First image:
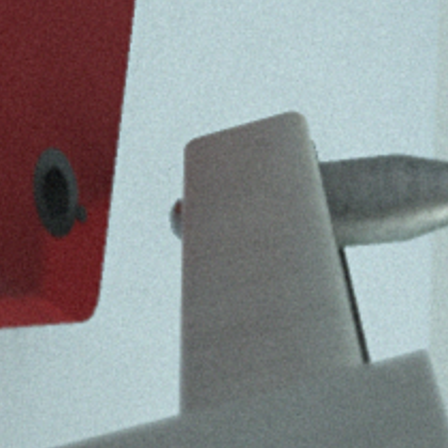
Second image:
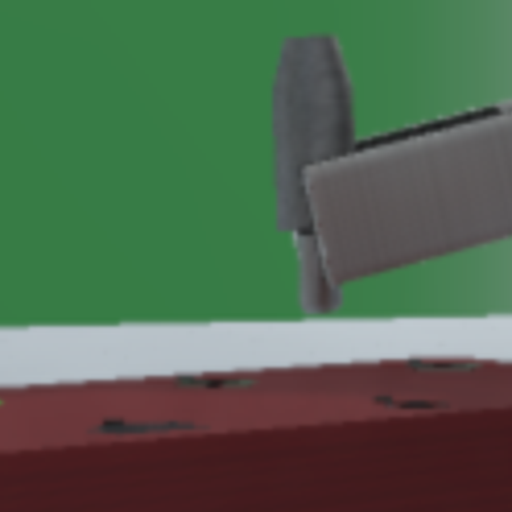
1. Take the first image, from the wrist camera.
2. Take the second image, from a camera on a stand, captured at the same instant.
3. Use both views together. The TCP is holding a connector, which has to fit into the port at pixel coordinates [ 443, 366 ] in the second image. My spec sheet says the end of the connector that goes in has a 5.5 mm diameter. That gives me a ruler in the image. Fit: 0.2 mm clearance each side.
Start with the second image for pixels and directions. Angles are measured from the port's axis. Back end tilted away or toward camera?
away

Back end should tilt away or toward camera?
toward

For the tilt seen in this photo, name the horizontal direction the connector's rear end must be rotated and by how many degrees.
Right, 4°

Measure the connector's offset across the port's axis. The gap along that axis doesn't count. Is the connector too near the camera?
No

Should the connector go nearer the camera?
Yes
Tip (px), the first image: [174, 220]
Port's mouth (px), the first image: [56, 192]
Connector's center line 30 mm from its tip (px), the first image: [407, 196]
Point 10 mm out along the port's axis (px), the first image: [138, 183]
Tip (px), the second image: [321, 312]
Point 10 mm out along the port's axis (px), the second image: [445, 287]
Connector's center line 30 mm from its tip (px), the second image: [312, 84]
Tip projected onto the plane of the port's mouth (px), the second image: [320, 359]
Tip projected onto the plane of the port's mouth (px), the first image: [131, 224]
